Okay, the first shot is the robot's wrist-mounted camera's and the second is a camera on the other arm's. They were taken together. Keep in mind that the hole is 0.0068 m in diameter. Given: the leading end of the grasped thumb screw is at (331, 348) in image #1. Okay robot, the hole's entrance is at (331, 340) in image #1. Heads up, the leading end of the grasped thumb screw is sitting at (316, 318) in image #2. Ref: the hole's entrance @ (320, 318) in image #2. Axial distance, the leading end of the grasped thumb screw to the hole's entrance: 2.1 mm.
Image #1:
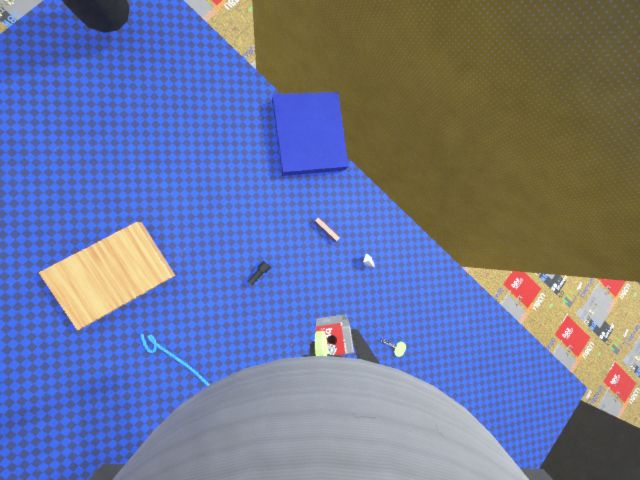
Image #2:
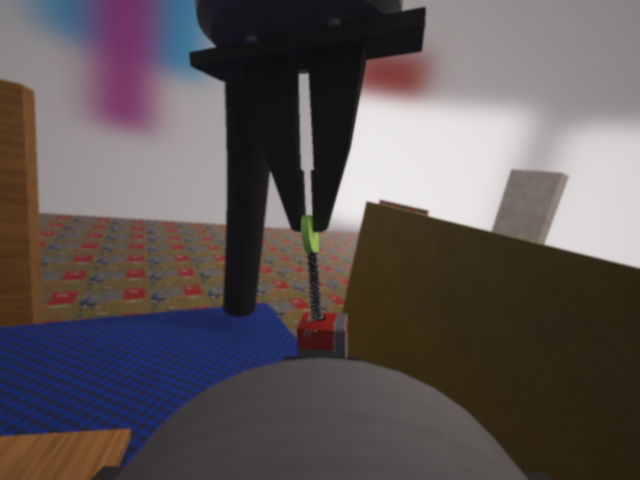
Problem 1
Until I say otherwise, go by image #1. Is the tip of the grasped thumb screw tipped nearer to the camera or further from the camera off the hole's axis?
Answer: further
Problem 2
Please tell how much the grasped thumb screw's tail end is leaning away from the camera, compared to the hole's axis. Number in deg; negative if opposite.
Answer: -15
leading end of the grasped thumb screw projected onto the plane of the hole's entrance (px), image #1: (331, 347)
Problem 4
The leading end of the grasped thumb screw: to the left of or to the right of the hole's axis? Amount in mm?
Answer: 0.5 mm left
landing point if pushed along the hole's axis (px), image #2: (317, 322)
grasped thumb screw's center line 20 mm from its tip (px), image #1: (327, 353)
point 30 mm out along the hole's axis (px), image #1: (333, 360)
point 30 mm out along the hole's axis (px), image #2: (319, 257)
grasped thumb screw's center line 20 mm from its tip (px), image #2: (313, 275)
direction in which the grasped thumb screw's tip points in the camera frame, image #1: [0.15, 0.26, 0.95]
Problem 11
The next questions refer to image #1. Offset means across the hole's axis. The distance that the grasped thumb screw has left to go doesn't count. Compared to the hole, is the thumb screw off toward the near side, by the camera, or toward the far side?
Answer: Toward the far side, 4.6 mm.
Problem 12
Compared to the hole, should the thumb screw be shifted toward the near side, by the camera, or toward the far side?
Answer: Toward the near side, 4.6 mm.
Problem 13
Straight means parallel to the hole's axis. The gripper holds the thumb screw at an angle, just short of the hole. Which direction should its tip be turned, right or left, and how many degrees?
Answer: Left, 7 degrees
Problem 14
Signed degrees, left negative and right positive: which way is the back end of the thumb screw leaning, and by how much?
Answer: -7°
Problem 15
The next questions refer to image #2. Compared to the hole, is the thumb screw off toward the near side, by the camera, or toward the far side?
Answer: Toward the near side, 4.3 mm.
